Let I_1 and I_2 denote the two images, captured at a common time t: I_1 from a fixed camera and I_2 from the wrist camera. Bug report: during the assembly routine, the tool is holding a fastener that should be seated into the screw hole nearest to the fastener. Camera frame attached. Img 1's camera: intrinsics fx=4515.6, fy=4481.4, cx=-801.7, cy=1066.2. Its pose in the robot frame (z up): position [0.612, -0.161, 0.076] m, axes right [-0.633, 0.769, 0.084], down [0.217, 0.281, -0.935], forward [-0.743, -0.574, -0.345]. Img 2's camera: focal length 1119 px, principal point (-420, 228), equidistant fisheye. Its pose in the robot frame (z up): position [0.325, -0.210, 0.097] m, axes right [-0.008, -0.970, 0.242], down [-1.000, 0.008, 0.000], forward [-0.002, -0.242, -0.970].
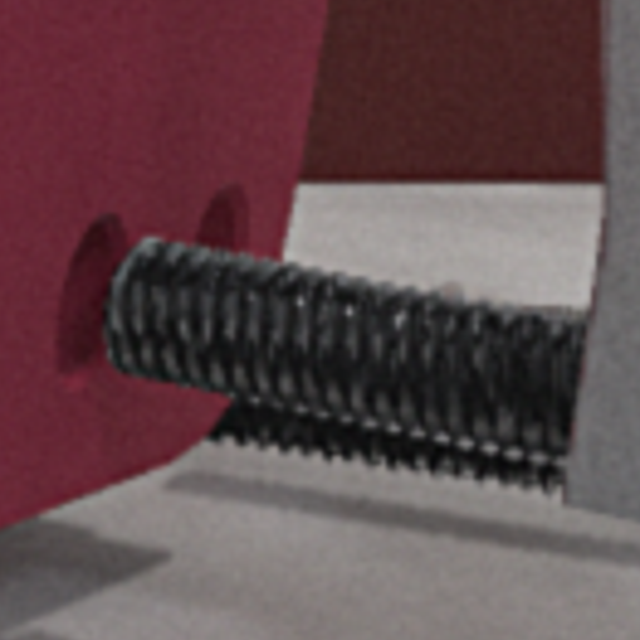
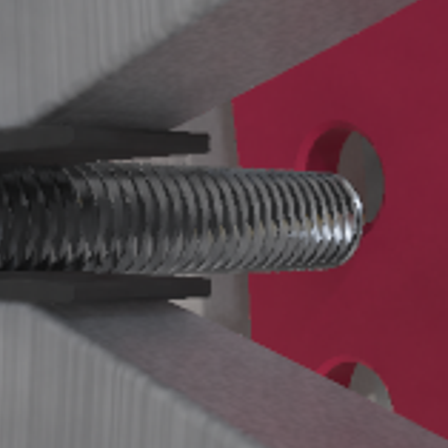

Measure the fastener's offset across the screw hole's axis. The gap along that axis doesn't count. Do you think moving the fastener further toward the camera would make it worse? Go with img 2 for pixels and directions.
No
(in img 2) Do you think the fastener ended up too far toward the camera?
No
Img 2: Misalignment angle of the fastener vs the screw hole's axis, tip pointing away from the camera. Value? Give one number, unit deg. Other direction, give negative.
1
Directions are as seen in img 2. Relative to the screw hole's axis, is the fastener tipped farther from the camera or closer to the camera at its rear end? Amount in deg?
1° closer
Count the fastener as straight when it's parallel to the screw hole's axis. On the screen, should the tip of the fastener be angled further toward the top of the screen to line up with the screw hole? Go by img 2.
Yes
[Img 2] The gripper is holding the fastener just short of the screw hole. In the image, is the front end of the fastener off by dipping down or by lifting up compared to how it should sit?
down
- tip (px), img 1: (133, 305)
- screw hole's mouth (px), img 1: (92, 302)
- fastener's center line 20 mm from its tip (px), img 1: (397, 357)
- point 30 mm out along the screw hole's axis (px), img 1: (517, 379)
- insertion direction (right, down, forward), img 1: [-0.84, -0.25, 0.48]
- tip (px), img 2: (330, 220)
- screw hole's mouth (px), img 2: (338, 181)
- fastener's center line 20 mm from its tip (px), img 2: (202, 220)
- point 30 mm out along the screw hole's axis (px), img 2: (137, 217)
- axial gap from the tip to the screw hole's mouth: 1.6 mm
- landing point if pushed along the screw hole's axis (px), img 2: (338, 219)
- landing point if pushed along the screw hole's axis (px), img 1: (112, 301)
